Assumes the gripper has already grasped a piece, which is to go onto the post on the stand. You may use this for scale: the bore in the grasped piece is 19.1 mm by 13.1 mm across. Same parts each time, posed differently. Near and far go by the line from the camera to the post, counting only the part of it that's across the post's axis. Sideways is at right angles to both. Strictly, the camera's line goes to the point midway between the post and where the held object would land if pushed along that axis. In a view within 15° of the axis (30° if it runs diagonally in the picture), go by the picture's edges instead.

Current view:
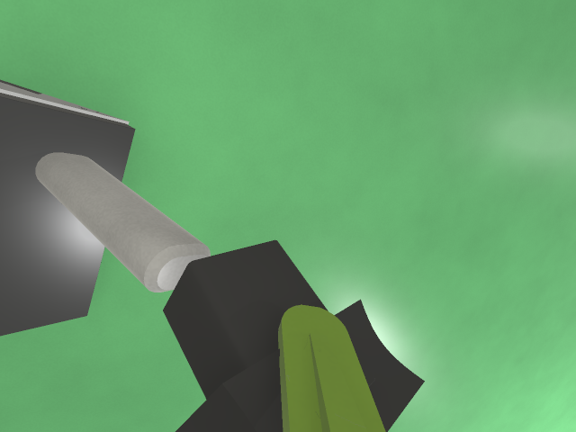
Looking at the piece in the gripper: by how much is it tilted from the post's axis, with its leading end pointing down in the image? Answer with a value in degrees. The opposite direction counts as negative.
-18
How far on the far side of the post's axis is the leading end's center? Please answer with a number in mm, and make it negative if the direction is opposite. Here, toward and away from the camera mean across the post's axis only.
2
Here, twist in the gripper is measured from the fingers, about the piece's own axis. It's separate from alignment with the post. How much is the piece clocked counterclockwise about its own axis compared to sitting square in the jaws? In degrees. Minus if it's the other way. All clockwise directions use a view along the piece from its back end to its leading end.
-1
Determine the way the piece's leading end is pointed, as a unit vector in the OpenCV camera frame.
[-0.56, -0.73, 0.39]
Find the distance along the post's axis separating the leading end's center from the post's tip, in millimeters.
8

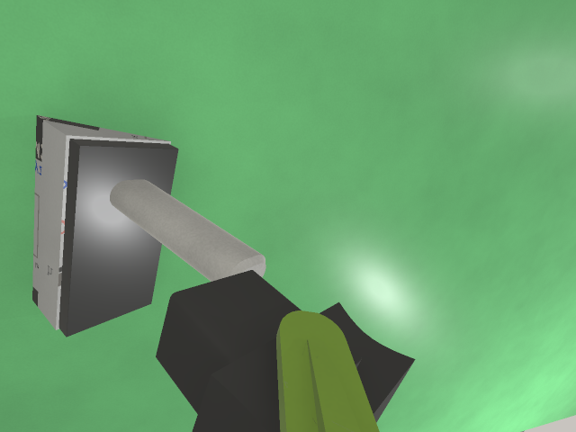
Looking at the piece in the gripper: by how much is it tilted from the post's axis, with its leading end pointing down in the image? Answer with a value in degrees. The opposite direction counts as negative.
-5
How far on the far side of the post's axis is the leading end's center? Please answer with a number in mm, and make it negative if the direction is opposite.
-18
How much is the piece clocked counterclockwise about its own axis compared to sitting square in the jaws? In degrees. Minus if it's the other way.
-5
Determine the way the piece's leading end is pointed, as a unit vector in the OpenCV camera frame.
[-0.72, -0.46, 0.52]
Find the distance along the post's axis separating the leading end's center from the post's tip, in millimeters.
5

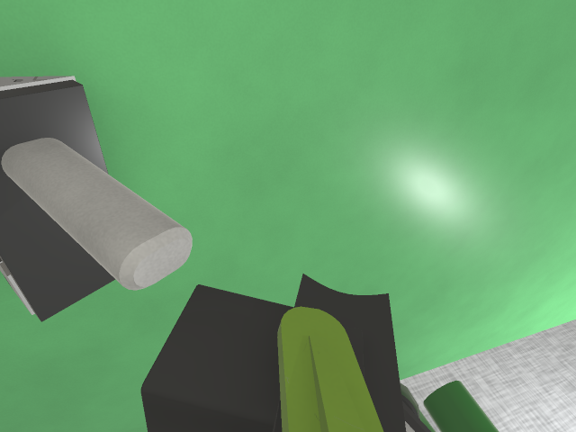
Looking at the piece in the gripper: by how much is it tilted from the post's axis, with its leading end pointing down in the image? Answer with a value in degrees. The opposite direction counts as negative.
25
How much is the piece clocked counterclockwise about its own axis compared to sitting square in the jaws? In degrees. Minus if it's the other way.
11
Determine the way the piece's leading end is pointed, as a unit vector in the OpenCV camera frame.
[-0.97, -0.22, 0.05]
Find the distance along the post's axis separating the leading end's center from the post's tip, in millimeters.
13

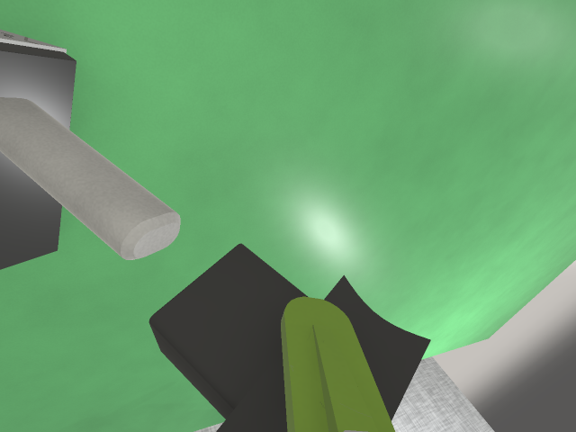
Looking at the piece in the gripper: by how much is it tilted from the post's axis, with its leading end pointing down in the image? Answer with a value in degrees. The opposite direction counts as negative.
-2
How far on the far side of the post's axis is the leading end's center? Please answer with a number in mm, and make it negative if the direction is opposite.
-3
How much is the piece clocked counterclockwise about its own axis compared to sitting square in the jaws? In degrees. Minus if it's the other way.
24
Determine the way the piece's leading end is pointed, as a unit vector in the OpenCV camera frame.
[-0.77, -0.56, 0.31]
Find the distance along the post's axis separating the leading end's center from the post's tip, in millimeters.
20

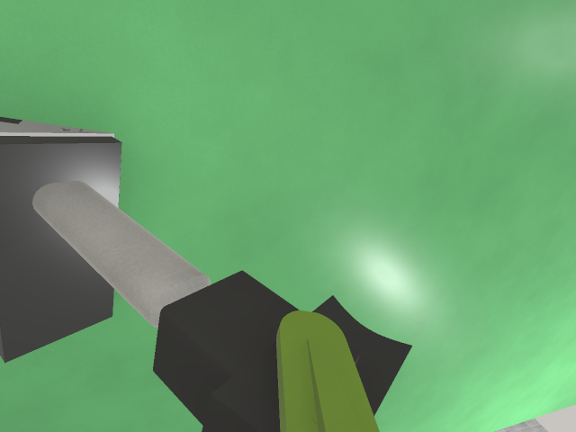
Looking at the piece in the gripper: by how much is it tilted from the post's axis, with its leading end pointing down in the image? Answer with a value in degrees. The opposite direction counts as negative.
0
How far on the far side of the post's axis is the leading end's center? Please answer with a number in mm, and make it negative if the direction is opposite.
0
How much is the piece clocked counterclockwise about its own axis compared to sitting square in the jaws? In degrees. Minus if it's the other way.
0
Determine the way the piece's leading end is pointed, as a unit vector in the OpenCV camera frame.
[-0.78, -0.42, 0.46]
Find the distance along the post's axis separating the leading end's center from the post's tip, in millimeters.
5

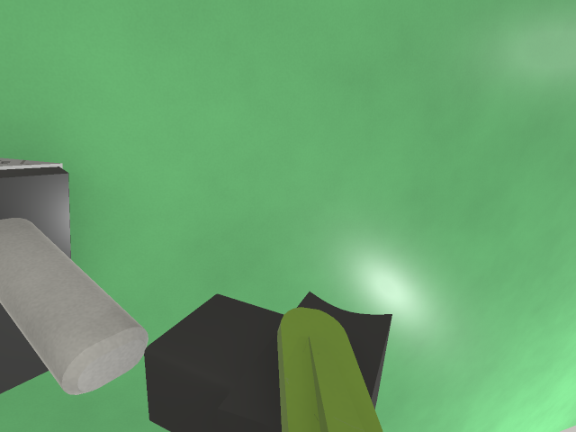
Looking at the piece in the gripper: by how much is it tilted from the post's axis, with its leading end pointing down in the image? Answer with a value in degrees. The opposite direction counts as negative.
15
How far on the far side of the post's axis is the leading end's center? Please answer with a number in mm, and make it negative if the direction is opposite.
7
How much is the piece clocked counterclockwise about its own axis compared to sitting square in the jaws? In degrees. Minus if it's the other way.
-2
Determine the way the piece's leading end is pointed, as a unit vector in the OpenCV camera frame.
[-0.91, -0.17, 0.37]
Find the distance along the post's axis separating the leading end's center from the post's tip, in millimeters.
7

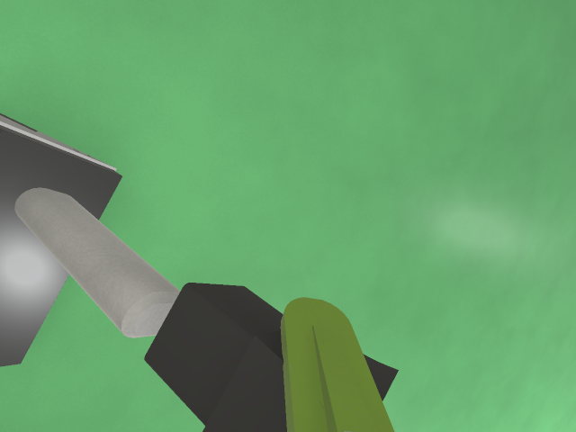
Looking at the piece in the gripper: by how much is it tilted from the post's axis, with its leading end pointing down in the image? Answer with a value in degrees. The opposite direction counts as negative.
1
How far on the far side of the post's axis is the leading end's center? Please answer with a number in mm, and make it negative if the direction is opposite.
1
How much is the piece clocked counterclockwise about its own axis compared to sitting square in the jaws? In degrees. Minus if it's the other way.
-27
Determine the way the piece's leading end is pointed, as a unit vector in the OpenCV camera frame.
[-0.78, -0.43, 0.46]
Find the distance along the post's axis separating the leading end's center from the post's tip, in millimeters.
7

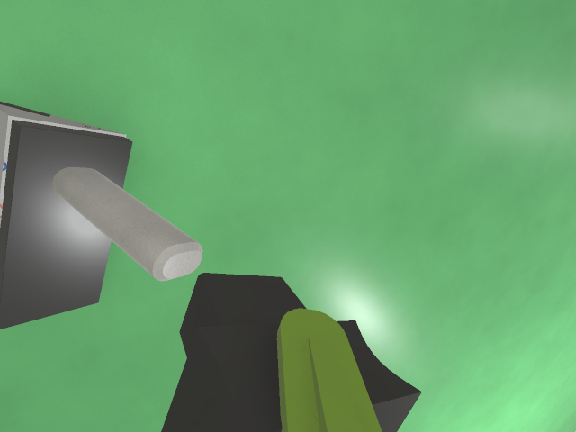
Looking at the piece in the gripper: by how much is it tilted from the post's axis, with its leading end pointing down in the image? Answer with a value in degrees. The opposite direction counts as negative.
-16
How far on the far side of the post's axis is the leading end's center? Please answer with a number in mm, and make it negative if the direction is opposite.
-2
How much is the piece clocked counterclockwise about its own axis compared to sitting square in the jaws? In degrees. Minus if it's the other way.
-9
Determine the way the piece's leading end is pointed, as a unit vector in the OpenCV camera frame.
[-0.46, -0.42, 0.78]
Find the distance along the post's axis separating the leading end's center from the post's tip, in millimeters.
23
